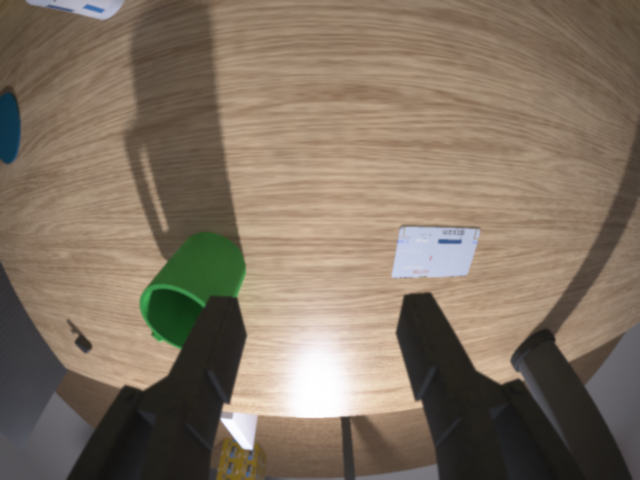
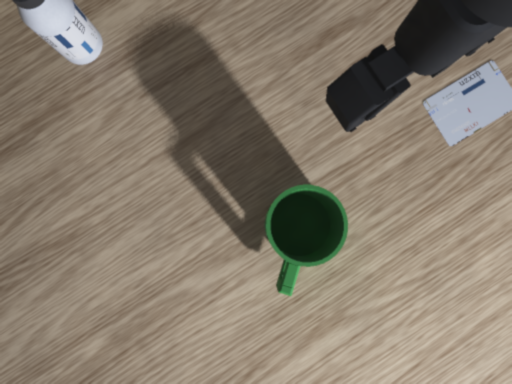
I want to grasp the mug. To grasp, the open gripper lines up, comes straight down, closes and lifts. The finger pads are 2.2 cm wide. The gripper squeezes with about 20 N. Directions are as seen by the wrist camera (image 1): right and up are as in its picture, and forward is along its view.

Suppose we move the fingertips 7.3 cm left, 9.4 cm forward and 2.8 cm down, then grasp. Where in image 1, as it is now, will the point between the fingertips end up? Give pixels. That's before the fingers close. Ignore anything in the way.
(227, 314)

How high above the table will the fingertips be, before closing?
5.7 cm

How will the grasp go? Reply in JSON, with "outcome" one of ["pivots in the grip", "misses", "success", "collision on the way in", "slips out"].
{"outcome": "success"}

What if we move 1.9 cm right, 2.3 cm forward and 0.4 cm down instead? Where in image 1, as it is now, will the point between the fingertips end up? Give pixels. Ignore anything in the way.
(360, 311)

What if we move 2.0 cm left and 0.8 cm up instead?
(269, 298)

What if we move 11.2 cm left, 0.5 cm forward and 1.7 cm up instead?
(105, 266)

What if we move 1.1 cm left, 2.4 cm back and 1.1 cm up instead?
(285, 304)
